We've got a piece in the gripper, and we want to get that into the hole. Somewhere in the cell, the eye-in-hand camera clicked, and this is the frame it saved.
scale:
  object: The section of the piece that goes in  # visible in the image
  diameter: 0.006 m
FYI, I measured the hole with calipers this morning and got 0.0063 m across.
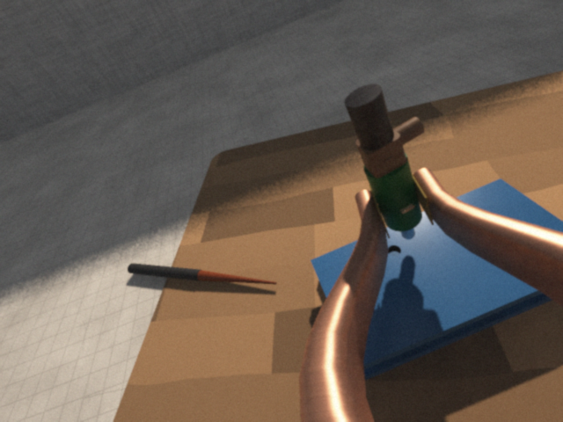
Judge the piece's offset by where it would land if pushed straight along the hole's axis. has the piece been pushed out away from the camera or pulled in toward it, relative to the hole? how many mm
pushed out away from the camera, 3.6 mm

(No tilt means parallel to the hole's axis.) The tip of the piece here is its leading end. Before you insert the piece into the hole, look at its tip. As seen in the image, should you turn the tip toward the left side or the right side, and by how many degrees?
The left side, 10 degrees

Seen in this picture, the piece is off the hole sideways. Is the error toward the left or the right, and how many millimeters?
Toward the right, 6.9 mm

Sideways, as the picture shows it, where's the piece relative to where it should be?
Too far right
